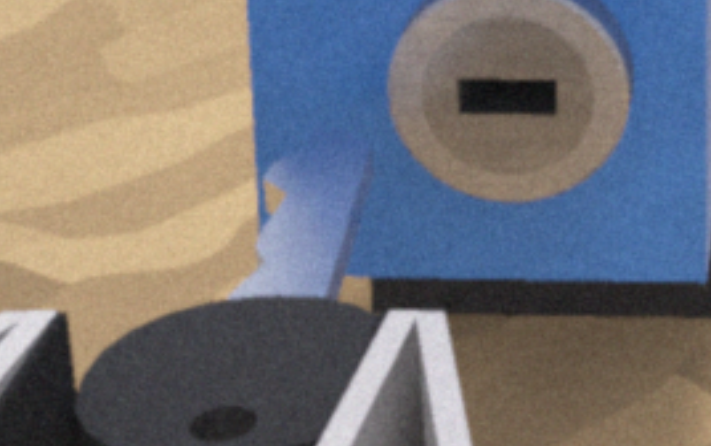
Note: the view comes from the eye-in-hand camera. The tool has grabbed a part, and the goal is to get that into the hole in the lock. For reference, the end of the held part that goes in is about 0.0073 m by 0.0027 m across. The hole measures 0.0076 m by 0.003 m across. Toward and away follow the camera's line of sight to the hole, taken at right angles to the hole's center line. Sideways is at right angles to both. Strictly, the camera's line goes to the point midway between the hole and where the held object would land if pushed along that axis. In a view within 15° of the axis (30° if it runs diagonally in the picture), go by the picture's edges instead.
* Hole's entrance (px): [507, 96]
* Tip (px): [329, 144]
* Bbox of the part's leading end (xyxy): [313, 128, 345, 160]
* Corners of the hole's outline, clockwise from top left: [457, 77], [557, 79], [557, 115], [458, 113]
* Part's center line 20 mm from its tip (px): [286, 271]
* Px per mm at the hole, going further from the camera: 11.9
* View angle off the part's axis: 27°
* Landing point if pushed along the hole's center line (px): [333, 136]
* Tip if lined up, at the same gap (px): [505, 104]
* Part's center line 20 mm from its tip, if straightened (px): [268, 270]
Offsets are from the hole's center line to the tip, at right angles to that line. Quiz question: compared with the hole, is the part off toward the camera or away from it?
Away from it
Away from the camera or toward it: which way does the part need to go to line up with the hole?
toward
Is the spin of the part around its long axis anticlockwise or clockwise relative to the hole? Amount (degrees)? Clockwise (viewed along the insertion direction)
Anticlockwise, 2°
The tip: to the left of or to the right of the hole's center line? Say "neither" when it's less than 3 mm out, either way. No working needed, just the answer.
Left
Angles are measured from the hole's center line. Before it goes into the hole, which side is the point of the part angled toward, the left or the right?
It's angled toward the left.
